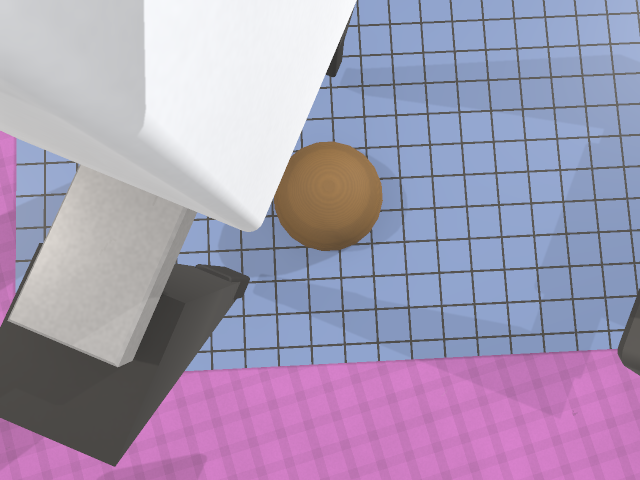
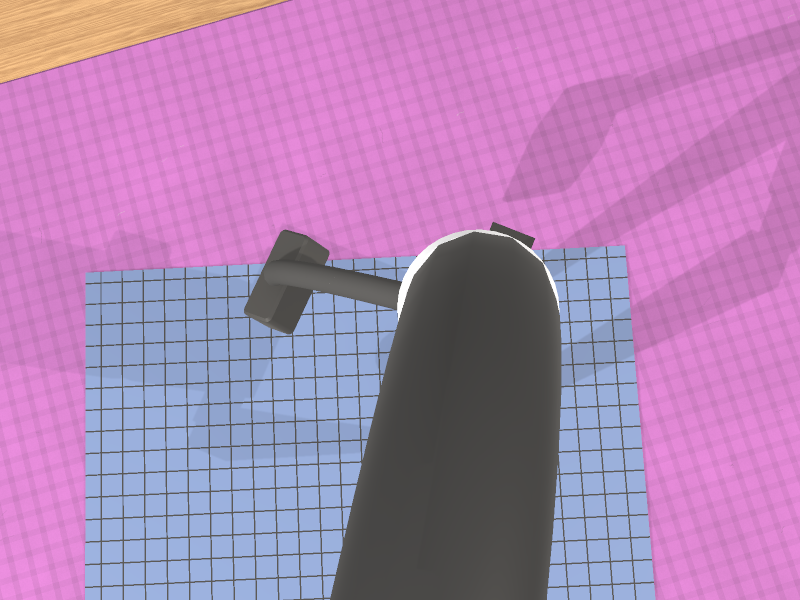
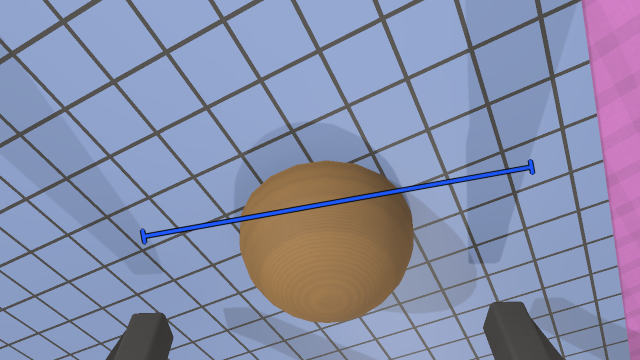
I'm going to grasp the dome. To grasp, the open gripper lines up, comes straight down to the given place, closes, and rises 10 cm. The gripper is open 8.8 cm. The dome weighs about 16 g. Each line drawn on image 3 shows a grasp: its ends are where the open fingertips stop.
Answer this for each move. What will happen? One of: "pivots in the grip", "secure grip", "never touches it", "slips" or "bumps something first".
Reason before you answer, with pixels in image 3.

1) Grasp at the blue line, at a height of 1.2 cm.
Open fingertips: (143, 236) and (531, 166)
Way in: clear.
The fingers overlap it by 0.6 cm from their tips.
They meet a corner or a slope.
That's too steep for friction to hold.
Answer: slips
